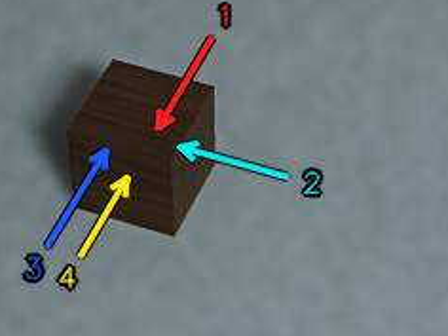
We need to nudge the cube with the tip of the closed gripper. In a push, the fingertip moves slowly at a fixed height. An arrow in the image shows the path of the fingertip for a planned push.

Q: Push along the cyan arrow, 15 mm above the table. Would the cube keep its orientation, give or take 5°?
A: Yes
